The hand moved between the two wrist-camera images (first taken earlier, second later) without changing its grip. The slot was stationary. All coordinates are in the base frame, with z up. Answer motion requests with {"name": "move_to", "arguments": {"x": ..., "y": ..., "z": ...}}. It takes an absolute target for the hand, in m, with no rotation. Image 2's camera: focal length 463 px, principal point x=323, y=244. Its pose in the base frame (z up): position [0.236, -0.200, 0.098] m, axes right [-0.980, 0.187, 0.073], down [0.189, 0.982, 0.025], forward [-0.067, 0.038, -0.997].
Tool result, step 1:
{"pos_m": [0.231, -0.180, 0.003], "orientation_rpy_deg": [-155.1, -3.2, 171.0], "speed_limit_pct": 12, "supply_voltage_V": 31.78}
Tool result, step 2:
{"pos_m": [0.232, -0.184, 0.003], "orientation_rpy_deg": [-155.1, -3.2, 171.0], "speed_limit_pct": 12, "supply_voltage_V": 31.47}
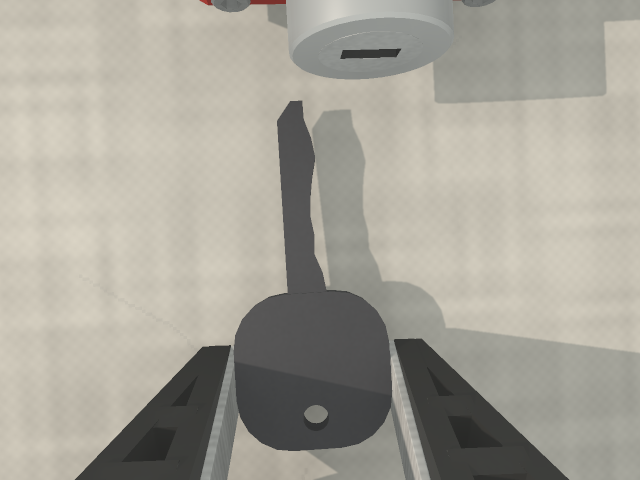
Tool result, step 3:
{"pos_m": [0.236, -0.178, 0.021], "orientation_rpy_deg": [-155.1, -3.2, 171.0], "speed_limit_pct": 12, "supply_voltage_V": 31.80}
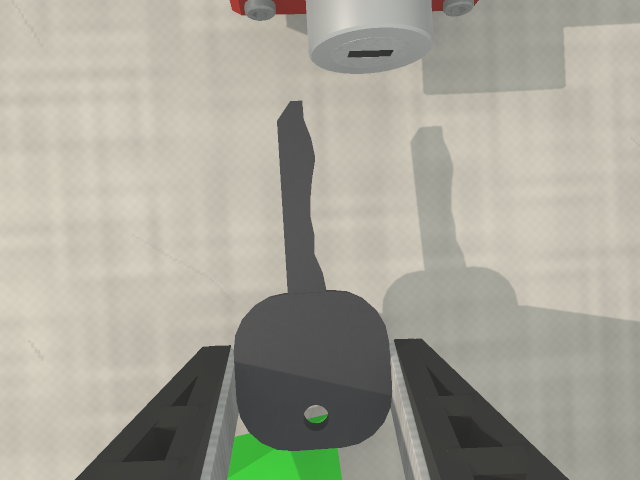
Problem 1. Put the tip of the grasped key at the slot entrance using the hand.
{"name": "move_to", "arguments": {"x": 0.223, "y": -0.183, "z": 0.023}}
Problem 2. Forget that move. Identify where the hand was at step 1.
[0.231, -0.180, 0.003]
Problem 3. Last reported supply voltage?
31.80 V
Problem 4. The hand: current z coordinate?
0.021
